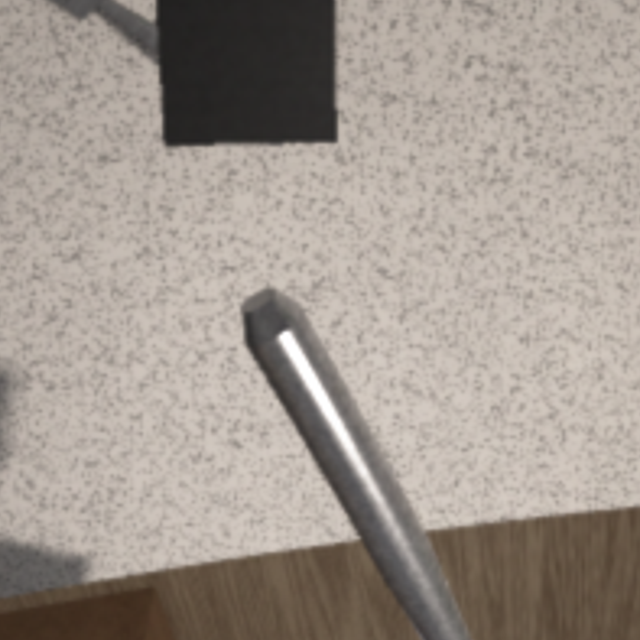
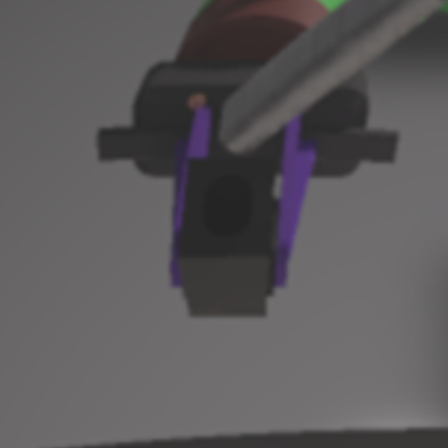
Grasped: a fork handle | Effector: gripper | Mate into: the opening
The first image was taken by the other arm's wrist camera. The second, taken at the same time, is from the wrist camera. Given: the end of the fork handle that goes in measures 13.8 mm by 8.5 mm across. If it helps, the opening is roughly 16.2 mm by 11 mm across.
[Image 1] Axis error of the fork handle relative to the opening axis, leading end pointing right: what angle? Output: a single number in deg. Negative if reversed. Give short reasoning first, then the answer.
Leading end at (258, 299)
50 mm back along its center line: (417, 579)
If it were straight, that would be at (266, 618)
The difference has a component of 151.4 px right
At about 6.46 px/mm, that's 151.4 / 6.46 = 23.4 mm
Its back end leans asin(23.4 / 50) = 28° that way, so its leading end points left
Answer: -28
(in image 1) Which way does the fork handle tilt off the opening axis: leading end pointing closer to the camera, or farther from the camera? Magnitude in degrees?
2 degrees closer
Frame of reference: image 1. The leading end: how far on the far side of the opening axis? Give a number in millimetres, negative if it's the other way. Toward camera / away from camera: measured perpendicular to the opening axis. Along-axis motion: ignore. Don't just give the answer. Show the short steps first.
Image 1: leading end at (258, 299), opening at (250, 137)
Image 2: leading end at (231, 131), opening at (227, 205)
Let g be the gap along the axis, d the offset away from image 1's camera, and s the offset to the right in image 1
s ≈ 0.4 mm
In image 1 it looks 21.8 mm out along the axis: 1.0 g - 0.06 d = 21.8
In image 2 it looks 15.8 mm out along the axis: 0.43 g - 0.9 d - 0.1 s = 15.8
Solving: g = 21.4 mm, d = -7.4 mm
Answer: -7.4
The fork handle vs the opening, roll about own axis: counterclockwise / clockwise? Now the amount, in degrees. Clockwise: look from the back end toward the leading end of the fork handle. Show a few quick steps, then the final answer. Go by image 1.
Across its leading end, its midline runs from (241, 308) to (275, 290)
Matched to the opening, that would run from (241, 308) to (275, 290)
So it's rolled about 0°
Answer: 0 degrees
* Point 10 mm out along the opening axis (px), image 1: (252, 208)
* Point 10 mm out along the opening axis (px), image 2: (227, 186)
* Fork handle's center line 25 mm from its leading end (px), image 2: (295, 78)
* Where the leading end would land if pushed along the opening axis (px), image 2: (232, 177)
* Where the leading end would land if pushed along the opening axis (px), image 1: (253, 141)
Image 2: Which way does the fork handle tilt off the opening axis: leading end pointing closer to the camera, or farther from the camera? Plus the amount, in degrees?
5 degrees farther
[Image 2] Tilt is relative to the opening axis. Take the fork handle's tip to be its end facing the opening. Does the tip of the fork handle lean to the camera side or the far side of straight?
It leans to the far side, by 5°.
